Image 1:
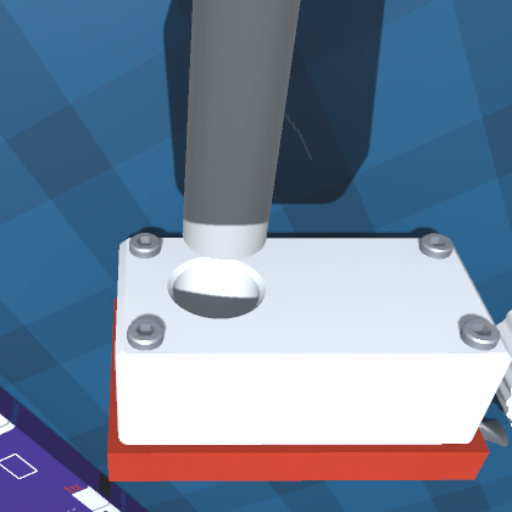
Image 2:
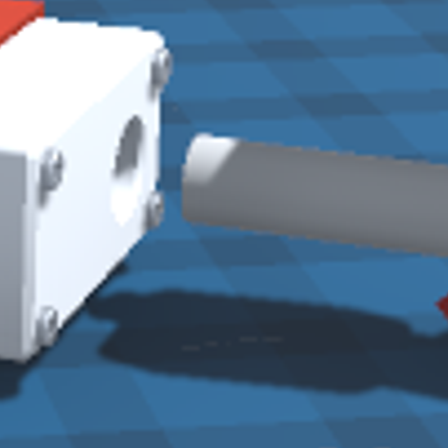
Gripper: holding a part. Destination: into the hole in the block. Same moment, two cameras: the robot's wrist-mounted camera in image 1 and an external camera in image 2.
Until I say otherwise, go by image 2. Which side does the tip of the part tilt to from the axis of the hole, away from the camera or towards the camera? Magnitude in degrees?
0.0 degrees
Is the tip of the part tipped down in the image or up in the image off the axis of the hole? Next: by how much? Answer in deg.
0.0 degrees
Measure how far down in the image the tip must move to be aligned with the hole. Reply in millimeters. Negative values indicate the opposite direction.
0
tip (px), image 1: (224, 234)
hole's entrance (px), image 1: (216, 286)
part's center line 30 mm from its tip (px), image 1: (239, 75)
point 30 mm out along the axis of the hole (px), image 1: (228, 147)
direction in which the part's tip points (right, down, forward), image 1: [-0.01, 0.72, 0.70]
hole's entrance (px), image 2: (129, 169)
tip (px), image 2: (193, 178)
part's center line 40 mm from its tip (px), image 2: (418, 207)
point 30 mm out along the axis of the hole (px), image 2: (292, 190)
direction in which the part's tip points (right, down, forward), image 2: [-0.92, -0.17, 0.36]
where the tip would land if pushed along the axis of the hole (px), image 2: (128, 170)
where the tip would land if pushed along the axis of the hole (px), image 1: (219, 286)
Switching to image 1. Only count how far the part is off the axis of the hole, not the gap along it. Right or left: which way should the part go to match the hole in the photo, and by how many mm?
Left, 1 mm
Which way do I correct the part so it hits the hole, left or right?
left
